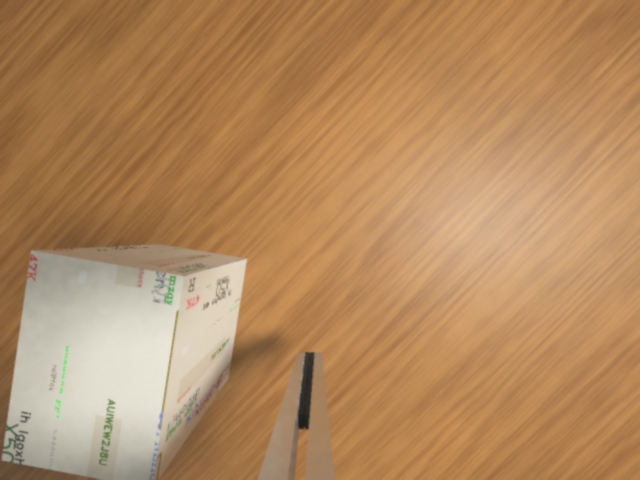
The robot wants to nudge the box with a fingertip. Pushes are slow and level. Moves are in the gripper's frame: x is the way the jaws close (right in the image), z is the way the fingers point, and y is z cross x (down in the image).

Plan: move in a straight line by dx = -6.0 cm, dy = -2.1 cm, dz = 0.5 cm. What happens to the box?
It slides, and turns counterclockwise by about 10° (seen from above).

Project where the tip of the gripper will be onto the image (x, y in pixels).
[194, 317]
